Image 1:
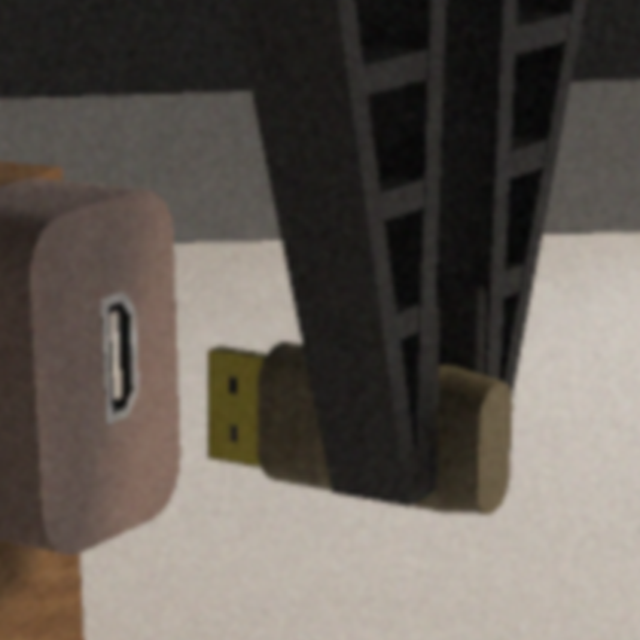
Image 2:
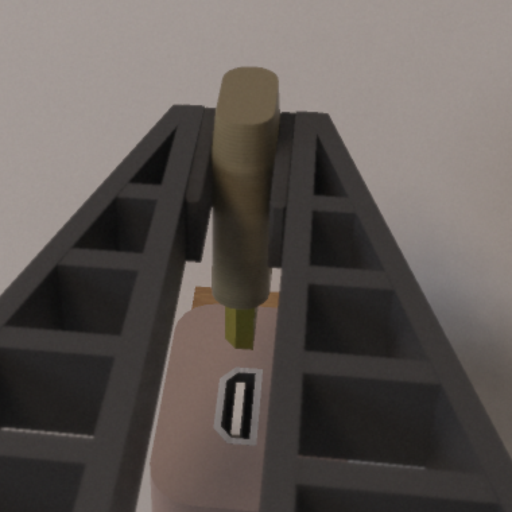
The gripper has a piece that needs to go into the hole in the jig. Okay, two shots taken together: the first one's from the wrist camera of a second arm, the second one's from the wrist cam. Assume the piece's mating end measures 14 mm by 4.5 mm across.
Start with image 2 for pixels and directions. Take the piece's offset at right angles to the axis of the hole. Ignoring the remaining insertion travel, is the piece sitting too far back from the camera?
Yes.
